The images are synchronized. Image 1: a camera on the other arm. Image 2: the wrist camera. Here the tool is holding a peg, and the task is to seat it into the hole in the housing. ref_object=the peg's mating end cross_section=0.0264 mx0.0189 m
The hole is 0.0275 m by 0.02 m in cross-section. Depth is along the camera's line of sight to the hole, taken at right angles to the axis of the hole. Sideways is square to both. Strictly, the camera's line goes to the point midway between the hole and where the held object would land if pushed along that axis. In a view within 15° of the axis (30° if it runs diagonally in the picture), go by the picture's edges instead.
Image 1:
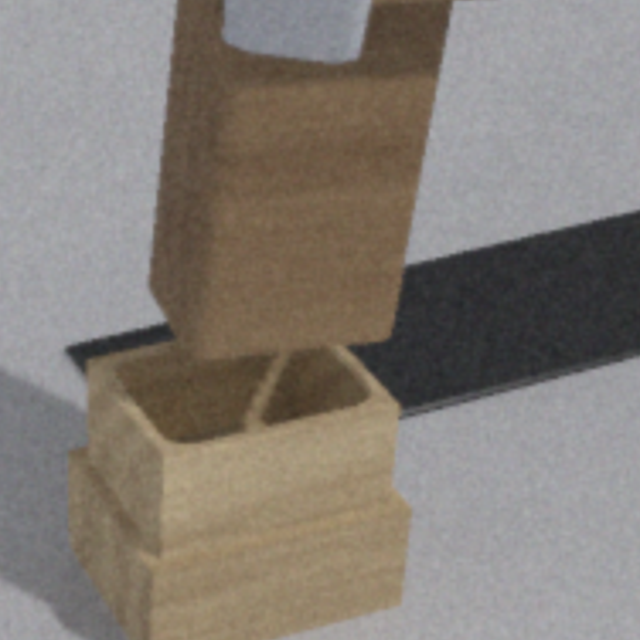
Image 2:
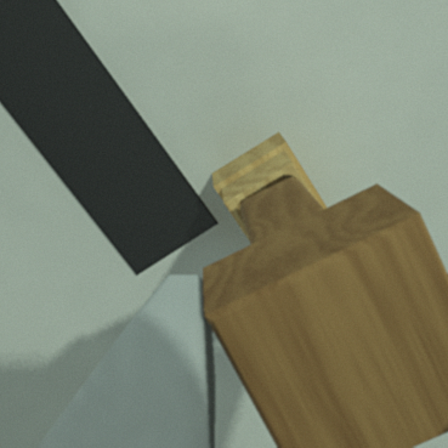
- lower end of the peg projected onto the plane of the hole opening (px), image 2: (280, 215)
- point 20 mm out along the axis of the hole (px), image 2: (296, 252)
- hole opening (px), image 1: (240, 379)
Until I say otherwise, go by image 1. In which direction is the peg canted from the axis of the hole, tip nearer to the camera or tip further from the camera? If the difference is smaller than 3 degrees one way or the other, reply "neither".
neither
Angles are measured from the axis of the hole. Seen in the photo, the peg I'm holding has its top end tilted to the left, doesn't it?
No
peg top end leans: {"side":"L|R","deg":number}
{"side":"R","deg":4.2}
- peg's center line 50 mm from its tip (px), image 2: (330, 309)
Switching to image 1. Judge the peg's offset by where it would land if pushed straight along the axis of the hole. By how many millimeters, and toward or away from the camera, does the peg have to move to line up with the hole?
1 mm toward the camera.
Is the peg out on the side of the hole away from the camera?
Yes
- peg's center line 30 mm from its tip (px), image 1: (300, 84)
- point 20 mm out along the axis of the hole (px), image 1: (247, 239)
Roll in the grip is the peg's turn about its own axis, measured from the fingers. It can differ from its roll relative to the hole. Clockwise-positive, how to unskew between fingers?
+27.2°
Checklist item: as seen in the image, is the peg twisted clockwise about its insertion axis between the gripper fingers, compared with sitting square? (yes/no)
No
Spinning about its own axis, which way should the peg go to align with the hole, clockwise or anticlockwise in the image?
It should go anticlockwise.
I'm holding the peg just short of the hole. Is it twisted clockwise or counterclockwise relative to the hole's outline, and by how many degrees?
Clockwise, 5.8 degrees.
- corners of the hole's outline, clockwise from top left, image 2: (233, 205), (290, 171), (335, 242), (279, 274)
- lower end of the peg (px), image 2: (286, 228)
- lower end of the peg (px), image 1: (268, 307)
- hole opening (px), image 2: (284, 224)
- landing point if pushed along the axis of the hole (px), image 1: (264, 376)
